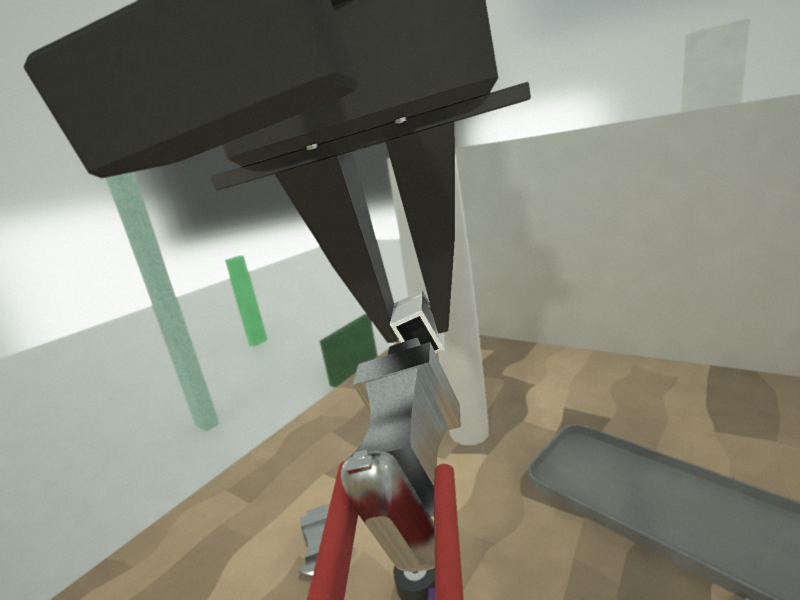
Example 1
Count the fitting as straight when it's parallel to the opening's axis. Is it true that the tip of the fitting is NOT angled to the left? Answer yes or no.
yes

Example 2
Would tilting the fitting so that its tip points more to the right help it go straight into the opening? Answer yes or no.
no

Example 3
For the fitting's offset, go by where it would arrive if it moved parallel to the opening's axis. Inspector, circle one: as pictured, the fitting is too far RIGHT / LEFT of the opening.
Left

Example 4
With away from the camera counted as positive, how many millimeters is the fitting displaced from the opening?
-4.7 mm

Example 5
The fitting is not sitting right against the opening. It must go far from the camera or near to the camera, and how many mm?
Far from the camera, by 4.7 mm.

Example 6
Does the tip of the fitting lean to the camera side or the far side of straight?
It leans to the camera side, by 3.7°.

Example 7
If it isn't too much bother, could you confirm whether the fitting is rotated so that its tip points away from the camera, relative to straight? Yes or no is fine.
No

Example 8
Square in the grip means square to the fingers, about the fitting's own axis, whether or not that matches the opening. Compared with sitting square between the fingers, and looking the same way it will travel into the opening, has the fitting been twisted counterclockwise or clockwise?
counterclockwise

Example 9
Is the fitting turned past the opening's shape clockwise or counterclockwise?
clockwise

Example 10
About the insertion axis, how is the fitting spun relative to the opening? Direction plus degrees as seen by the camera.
CW 5.4°
